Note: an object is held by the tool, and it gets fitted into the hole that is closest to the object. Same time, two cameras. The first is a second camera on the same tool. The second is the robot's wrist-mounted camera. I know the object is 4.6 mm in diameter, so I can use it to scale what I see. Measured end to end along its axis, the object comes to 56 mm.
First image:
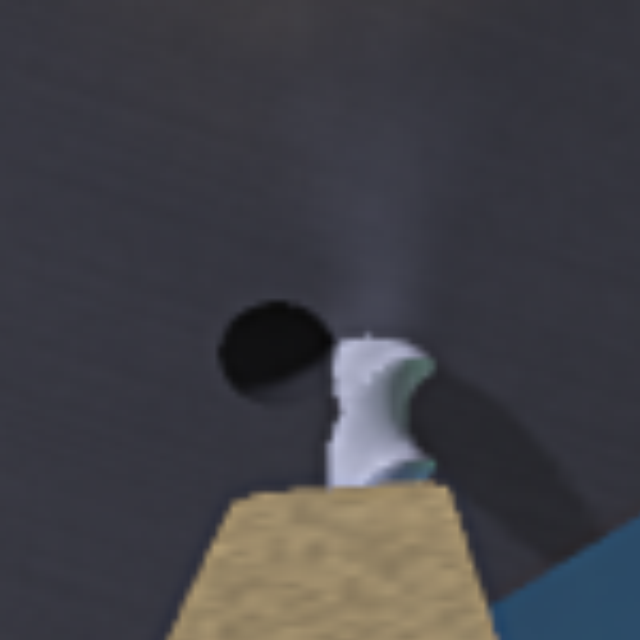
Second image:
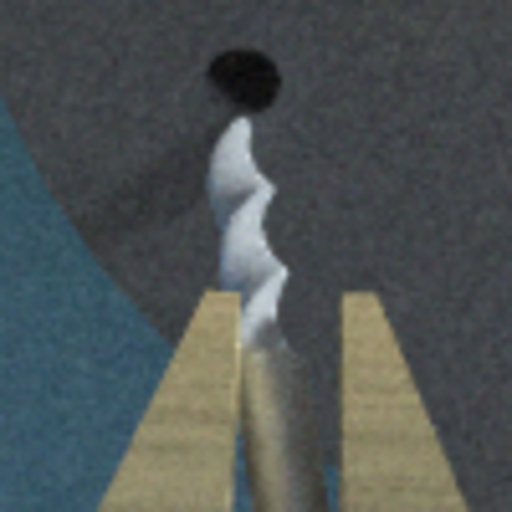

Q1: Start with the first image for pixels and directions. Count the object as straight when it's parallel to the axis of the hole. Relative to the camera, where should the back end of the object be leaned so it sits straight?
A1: Away from the camera
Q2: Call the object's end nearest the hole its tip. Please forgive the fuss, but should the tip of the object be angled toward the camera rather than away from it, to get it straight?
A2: Yes
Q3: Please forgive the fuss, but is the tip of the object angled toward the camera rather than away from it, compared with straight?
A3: No
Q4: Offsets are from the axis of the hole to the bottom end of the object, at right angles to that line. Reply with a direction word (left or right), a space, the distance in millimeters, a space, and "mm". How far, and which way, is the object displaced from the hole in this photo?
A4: right 4.8 mm
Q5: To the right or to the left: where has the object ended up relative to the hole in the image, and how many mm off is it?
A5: To the right, 4.8 mm
